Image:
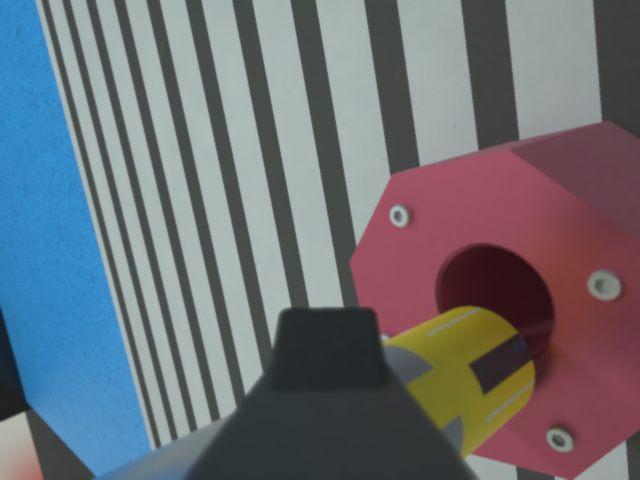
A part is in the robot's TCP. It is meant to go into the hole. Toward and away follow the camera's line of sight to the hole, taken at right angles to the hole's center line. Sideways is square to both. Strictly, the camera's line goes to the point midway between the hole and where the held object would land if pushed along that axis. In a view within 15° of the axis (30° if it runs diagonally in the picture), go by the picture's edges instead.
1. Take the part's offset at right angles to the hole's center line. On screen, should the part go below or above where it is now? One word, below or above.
above
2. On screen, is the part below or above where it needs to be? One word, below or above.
below
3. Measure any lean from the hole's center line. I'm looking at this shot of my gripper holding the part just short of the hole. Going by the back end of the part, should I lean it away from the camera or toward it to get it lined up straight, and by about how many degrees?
Away from the camera, 5°
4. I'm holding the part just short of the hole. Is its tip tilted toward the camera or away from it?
Away from the camera.
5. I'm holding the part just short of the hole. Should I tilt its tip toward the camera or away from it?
Toward the camera.
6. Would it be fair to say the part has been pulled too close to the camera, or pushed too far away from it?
pushed
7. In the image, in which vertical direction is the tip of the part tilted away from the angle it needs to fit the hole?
Down
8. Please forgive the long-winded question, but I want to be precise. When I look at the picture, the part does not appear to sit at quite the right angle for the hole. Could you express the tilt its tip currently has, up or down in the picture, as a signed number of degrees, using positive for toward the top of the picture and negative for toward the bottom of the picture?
-3°
